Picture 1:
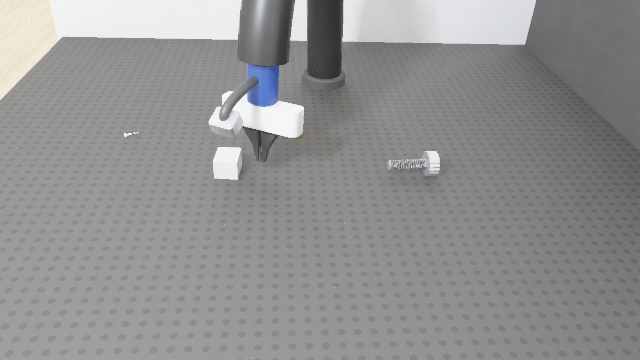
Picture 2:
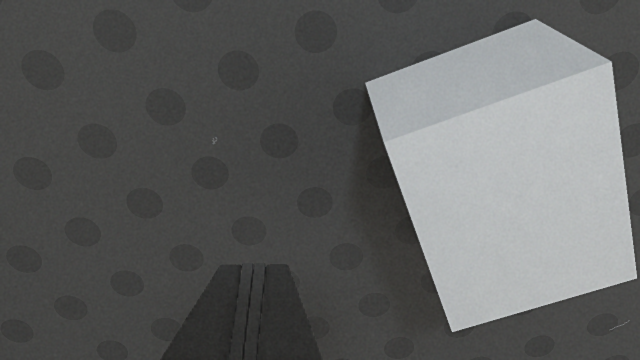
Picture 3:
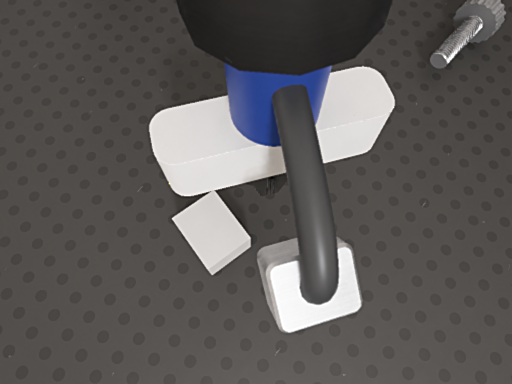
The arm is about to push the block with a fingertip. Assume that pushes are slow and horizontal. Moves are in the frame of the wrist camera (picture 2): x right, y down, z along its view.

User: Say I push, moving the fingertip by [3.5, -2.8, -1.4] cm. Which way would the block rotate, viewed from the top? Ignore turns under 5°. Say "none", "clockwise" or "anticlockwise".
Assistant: clockwise

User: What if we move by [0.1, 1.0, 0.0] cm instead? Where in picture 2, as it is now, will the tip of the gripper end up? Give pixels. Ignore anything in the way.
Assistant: [257, 326]

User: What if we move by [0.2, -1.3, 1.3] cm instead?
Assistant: [269, 207]
